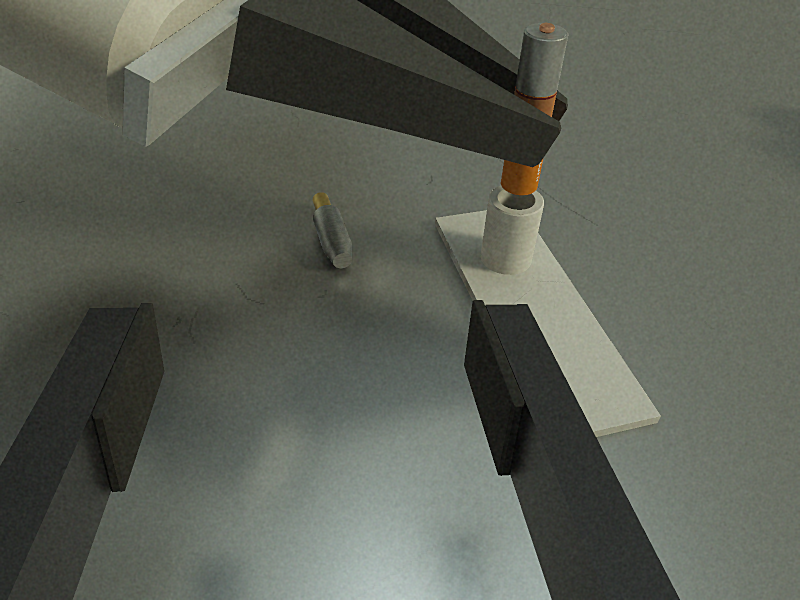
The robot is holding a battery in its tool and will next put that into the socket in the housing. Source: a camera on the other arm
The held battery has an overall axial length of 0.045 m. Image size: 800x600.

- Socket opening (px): [516, 198]
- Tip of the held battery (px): [518, 185]
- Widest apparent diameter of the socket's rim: 38 px
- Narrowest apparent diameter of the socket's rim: 22 px
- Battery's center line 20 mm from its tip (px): [530, 122]
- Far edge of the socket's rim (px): [518, 188]
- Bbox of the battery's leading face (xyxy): [501, 175, 536, 195]
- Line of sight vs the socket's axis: 56°
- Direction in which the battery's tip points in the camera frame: [-0.02, 0.72, 0.70]
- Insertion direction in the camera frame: [-0.02, 0.72, 0.70]
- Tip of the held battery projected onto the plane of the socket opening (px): [516, 198]
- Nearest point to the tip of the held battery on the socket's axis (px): [518, 185]
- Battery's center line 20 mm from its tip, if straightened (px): [530, 122]
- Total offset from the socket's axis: 0.0 mm
